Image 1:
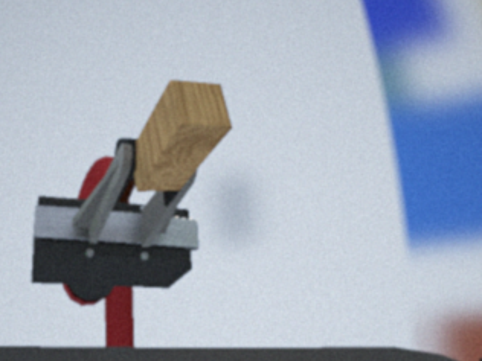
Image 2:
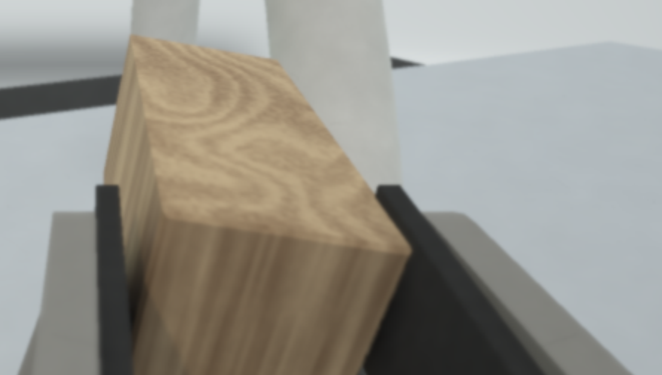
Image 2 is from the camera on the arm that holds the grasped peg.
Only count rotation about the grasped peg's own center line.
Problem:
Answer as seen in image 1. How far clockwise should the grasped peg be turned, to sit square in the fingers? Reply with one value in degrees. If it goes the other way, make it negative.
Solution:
+10
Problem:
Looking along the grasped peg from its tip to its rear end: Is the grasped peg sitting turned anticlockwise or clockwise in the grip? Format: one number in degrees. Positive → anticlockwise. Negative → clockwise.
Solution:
+10
